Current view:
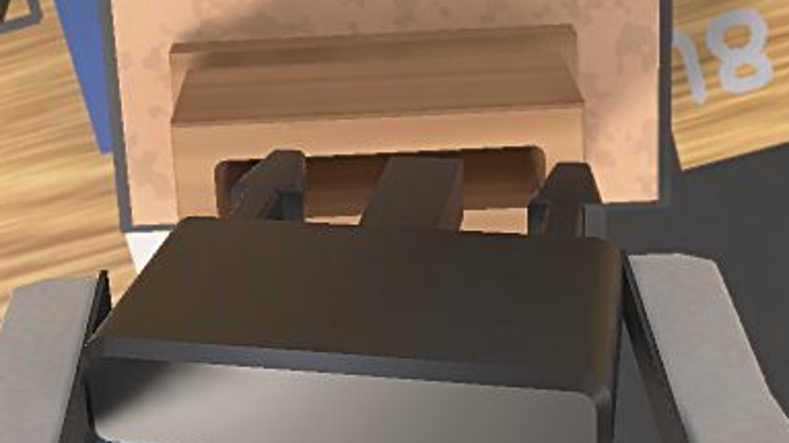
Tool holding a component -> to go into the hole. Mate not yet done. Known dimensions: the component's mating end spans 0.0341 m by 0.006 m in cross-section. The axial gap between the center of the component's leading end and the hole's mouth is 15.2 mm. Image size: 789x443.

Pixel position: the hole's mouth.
(380,183)
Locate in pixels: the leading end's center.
(428,185)
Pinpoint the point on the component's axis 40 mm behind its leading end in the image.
(336,412)
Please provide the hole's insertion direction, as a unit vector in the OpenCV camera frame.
[0.00, -0.28, 0.96]
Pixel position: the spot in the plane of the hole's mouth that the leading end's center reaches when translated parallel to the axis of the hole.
(419,130)
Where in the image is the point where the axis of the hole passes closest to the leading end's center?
(384,243)
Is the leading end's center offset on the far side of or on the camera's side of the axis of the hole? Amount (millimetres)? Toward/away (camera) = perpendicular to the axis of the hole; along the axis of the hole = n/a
camera's side, 6 mm
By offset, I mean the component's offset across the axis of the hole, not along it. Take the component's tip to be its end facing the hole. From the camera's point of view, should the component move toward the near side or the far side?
Toward the far side.
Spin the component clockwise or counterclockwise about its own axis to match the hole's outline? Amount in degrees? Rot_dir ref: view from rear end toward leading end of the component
counterclockwise, 1 degree
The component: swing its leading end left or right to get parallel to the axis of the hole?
left
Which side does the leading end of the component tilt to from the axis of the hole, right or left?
right
